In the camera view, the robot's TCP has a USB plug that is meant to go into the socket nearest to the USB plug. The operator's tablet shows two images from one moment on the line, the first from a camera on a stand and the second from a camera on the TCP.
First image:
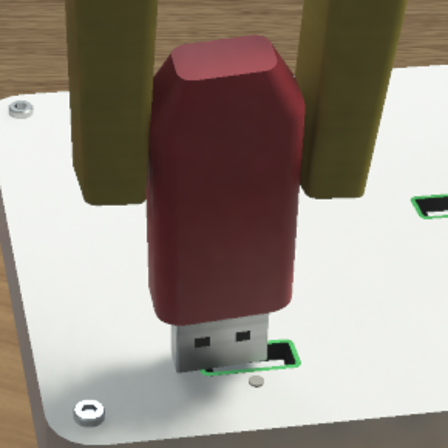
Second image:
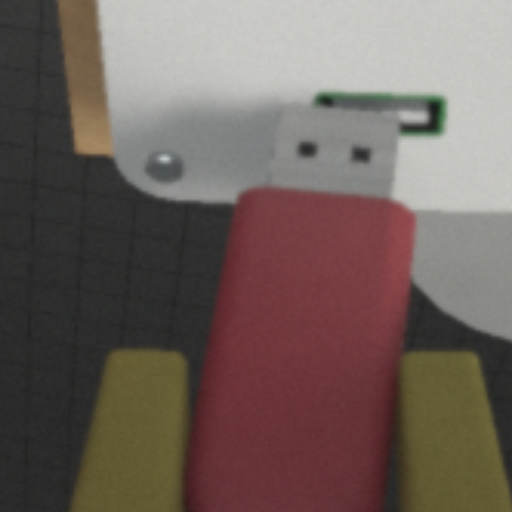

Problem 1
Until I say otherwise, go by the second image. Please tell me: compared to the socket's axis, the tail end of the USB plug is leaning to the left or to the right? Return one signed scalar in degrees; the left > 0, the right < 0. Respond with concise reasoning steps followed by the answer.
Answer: Tip at (340, 119)
30 mm back along its center line: (301, 380)
If it were straight, that would be at (327, 353)
The difference has a component of 25.9 px to the left
At about 11.3 px/mm, that's 25.9 / 11.3 = 2.3 mm
Its tail end leans asin(2.3 / 30) = 4° that way, so its tip points to the right
Final answer: 4
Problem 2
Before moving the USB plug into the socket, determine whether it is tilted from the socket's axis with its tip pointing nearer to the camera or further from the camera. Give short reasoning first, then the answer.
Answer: Tip at (340, 119)
30 mm back along its center line: (301, 380)
If it were straight, that would be at (327, 353)
The difference has a component of 32.9 px further from the camera
At about 6.68 px/mm, that's 32.9 / 6.68 = 4.9 mm
Its tail end leans asin(4.9 / 30) = 9° that way, so its tip points nearer to the camera
Final answer: Nearer
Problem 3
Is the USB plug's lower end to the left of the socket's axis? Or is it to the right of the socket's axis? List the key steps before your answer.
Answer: Tip at (340, 119), socket at (380, 114)
Gap along the axis ≈ 0.9 mm
Pushed straight in, it lands at (341, 113)
Its miss has a component of 38.9 px to the left
Scale that way ≈ 9.85 px/mm
Offset = 38.9 / 9.85 = 3.9 mm
Final answer: Left
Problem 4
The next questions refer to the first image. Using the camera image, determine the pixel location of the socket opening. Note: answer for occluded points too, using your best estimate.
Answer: (247, 357)
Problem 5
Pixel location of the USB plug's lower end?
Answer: (218, 355)
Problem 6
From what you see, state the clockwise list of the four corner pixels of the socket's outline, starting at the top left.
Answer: (198, 350), (288, 342), (296, 364), (205, 373)
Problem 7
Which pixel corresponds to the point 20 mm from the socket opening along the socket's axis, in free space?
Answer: (258, 232)
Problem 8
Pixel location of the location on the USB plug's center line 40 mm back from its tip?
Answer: (222, 123)
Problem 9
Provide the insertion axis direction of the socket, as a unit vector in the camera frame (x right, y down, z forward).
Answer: [-0.01, 0.77, 0.64]
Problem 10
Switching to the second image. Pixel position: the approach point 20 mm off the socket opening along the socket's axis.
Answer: (375, 262)
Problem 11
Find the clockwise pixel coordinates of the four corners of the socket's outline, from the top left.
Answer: (320, 95), (441, 99), (438, 132), (319, 129)
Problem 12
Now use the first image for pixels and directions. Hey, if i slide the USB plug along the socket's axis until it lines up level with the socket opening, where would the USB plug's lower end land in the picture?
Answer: (218, 360)
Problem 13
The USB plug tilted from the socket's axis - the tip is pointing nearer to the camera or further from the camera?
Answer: Further
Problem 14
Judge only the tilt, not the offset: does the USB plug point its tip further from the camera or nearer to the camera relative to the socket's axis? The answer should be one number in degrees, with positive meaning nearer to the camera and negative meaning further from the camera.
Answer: -10
